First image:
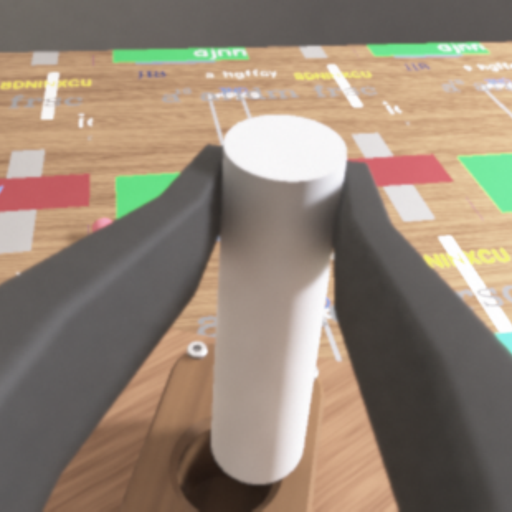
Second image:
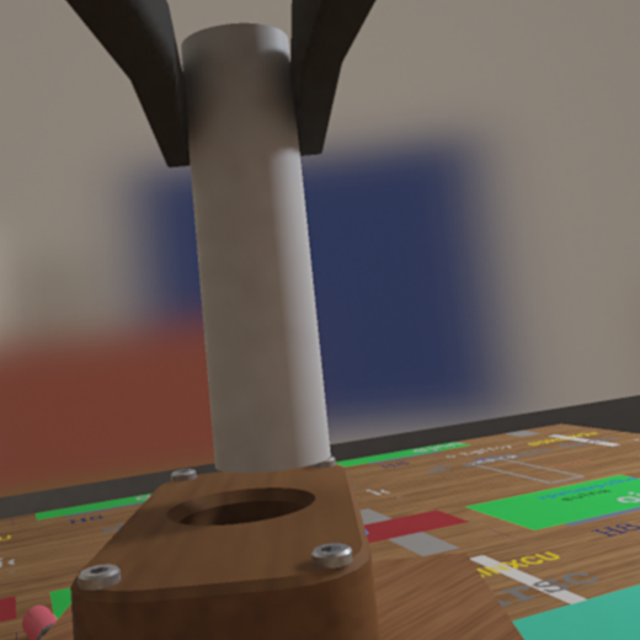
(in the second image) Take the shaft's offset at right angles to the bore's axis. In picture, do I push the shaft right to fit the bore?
No

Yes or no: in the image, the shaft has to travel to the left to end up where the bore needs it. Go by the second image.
Yes

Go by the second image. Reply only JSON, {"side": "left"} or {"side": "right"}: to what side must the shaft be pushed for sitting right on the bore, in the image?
{"side": "left"}

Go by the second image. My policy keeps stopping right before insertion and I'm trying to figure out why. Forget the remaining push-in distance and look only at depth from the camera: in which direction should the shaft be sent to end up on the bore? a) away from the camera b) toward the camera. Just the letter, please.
b
